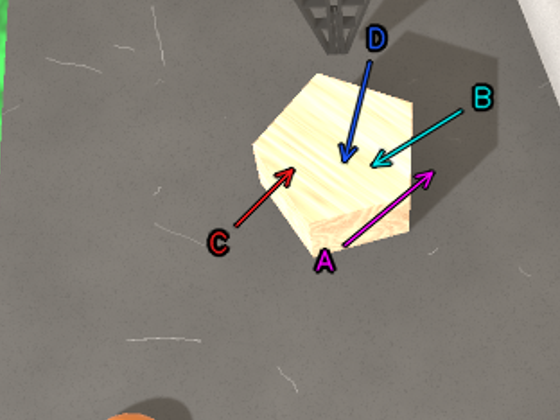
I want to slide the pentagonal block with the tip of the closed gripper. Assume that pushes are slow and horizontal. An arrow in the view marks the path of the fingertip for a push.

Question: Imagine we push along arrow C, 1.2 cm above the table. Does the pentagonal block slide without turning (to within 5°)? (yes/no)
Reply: no
